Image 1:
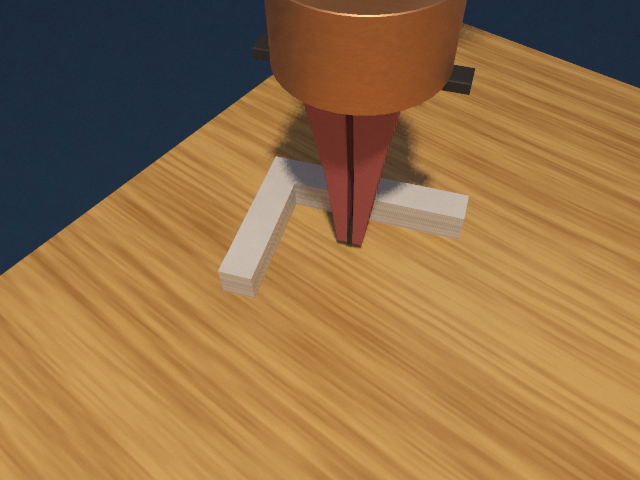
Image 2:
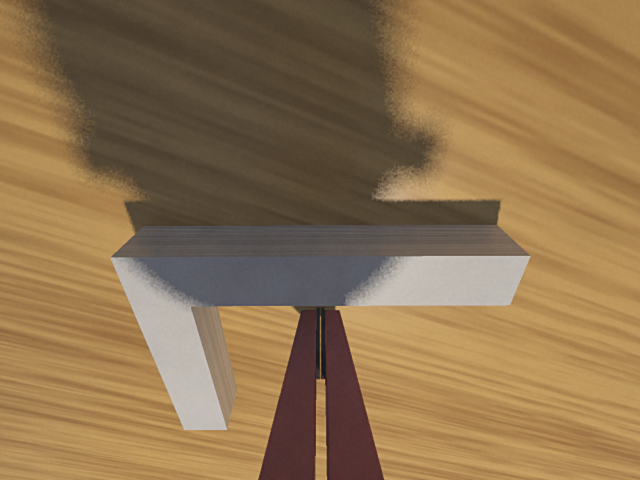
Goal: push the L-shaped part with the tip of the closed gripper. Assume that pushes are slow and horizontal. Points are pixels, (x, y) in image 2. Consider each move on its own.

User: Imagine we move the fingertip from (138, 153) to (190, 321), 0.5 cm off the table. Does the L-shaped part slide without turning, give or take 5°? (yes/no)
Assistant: no

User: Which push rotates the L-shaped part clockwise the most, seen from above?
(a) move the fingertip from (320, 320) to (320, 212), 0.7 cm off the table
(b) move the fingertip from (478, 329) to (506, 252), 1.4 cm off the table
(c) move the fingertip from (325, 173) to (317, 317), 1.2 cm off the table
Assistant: (c)

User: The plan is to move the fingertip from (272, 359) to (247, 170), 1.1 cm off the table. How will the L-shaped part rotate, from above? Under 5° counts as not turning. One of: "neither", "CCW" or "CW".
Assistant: neither

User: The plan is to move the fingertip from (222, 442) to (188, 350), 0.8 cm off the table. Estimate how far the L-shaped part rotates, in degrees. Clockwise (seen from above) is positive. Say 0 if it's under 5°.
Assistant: 14

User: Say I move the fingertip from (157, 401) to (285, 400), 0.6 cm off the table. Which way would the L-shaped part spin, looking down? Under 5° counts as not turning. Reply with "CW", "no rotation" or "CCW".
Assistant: CCW

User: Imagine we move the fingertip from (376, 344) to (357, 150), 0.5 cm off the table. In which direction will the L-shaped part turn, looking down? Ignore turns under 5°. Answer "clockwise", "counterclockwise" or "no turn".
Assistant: counterclockwise

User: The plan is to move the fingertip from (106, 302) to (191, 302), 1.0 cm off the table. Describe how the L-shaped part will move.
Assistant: It slides along with almost no turn.

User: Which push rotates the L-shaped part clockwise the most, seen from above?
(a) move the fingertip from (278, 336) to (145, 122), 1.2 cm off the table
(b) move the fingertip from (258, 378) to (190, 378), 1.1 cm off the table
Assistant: (b)

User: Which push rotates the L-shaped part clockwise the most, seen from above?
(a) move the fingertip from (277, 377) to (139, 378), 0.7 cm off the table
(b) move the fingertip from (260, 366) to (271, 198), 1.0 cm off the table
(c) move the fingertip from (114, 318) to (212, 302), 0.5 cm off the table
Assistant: (a)

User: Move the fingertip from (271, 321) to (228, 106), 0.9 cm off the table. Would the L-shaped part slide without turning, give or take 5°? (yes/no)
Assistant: yes
